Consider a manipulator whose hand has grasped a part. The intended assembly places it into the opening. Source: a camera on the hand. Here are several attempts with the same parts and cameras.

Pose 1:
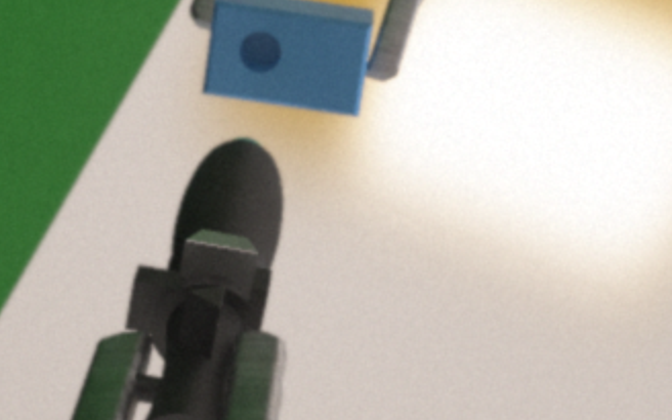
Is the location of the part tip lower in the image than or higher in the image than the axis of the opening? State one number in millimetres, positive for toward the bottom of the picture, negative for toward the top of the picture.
+10.6
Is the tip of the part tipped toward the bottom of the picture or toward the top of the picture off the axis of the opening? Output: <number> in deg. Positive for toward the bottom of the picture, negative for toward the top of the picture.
-10
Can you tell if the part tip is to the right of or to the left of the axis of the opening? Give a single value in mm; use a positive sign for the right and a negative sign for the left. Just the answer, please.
+0.2

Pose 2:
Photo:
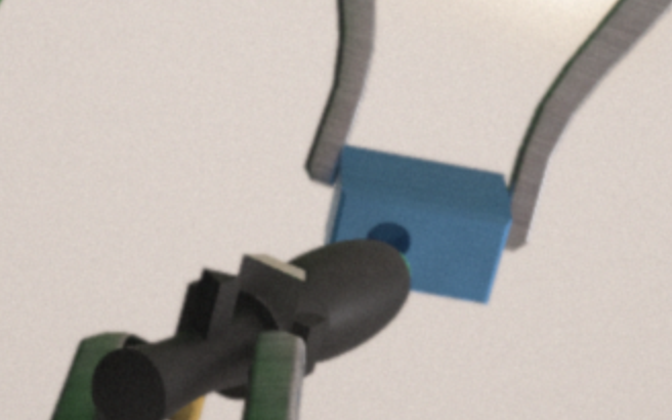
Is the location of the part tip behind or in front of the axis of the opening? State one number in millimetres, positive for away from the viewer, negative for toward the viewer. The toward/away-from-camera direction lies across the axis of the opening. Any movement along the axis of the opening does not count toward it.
-2.7
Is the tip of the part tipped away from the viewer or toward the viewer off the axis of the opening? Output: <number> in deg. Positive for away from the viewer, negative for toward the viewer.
+23
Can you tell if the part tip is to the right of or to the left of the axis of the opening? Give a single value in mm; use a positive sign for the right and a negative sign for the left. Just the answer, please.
+0.4

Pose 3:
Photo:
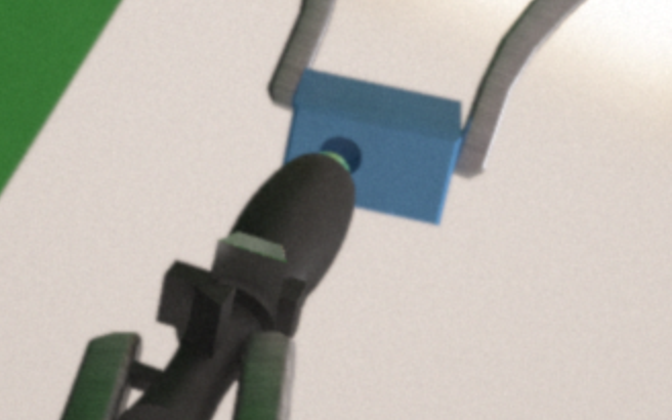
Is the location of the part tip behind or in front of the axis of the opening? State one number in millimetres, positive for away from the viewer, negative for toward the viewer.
-4.7
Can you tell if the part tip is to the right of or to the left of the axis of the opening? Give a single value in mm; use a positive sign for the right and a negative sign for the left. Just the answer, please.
-1.3

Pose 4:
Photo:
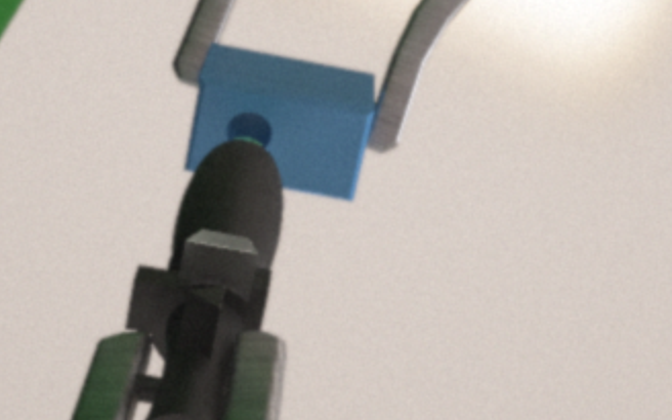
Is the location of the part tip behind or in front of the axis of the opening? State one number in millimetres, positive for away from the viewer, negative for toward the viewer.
0.0
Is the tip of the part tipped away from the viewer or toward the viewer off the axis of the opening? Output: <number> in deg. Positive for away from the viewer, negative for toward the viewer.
0
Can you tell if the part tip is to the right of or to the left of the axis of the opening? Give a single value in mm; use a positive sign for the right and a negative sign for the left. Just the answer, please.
0.0

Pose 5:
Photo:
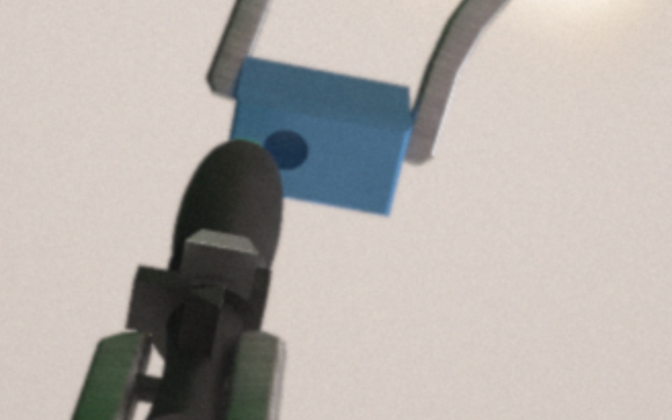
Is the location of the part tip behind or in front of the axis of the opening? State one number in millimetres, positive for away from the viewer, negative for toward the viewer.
-1.3
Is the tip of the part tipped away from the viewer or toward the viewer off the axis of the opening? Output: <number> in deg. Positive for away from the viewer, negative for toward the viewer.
+2
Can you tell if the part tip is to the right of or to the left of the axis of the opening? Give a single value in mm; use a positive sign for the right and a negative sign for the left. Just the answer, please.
-6.5

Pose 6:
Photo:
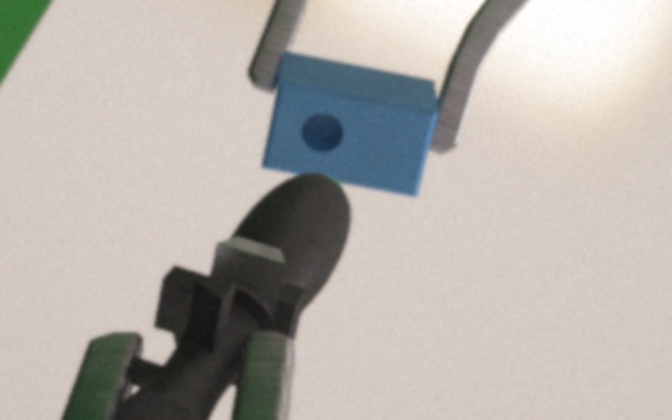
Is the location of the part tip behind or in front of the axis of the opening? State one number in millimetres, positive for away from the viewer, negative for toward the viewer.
-0.9
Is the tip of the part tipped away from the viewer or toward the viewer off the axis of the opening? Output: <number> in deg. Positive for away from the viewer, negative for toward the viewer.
+4
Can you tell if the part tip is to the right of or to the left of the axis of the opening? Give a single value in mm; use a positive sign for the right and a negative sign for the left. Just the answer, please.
+1.3

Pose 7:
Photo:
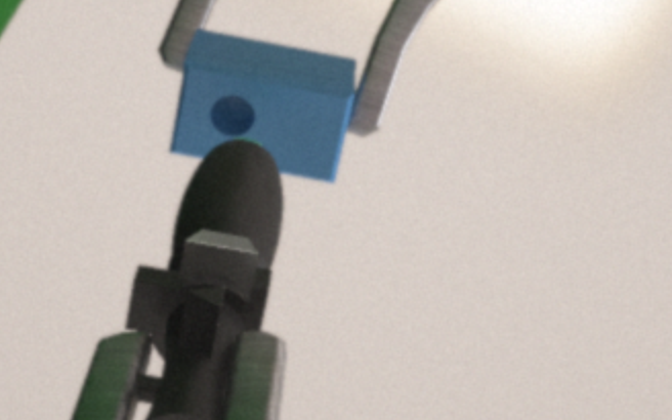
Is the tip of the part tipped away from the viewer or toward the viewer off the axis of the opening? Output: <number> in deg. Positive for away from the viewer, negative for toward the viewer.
0
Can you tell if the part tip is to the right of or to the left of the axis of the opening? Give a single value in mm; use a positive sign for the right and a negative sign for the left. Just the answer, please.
+3.4
